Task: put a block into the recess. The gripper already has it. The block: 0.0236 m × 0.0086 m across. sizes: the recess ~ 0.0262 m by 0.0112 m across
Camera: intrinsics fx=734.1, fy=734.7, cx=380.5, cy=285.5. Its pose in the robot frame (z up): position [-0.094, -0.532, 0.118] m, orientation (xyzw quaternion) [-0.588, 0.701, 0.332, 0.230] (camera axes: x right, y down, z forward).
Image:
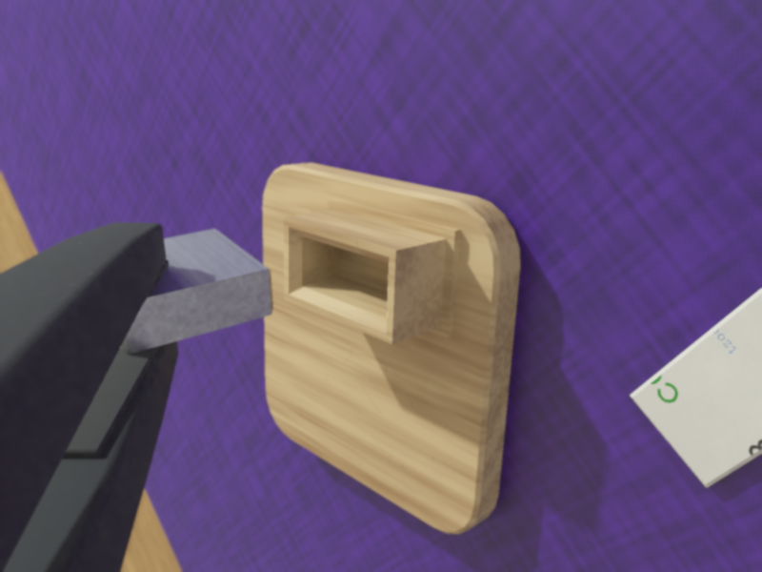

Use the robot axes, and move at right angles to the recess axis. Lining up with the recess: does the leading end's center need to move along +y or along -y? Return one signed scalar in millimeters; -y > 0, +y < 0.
-0.6
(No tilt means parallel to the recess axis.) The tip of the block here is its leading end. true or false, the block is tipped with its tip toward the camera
true
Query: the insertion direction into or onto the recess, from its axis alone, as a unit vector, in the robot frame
[0.00, 0.00, -1.00]
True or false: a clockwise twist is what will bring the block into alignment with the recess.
False
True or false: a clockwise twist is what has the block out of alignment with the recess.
True
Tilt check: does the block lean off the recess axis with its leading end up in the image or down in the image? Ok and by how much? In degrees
1° up
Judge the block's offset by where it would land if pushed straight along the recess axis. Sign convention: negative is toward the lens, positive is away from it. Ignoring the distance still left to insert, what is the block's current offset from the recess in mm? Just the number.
-0.8
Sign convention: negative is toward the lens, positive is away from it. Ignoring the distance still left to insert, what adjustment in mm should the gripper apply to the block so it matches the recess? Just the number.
0.8
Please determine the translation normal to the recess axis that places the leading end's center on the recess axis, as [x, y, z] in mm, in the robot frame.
[-5.5, 0.6, 0.0]
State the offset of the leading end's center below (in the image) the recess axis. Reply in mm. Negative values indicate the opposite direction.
-5.5
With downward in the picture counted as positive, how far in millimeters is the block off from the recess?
-5.5 mm
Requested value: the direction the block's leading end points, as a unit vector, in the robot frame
[0.02, -0.21, -0.98]
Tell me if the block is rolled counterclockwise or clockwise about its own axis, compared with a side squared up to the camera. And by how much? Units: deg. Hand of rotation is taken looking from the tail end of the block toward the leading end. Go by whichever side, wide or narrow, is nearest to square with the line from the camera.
24° clockwise
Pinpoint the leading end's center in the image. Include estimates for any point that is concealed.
(245, 268)
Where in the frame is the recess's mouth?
(334, 277)
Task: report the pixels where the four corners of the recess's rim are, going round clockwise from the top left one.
(294, 237), (381, 265), (379, 321), (294, 287)
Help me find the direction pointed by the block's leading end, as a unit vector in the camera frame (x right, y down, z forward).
[0.84, -0.23, 0.50]
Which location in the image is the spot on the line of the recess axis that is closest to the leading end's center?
(250, 298)
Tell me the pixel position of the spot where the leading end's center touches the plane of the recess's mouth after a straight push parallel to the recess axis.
(330, 250)
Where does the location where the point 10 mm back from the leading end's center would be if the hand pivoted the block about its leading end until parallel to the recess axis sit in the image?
(197, 278)
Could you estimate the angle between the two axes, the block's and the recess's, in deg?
12
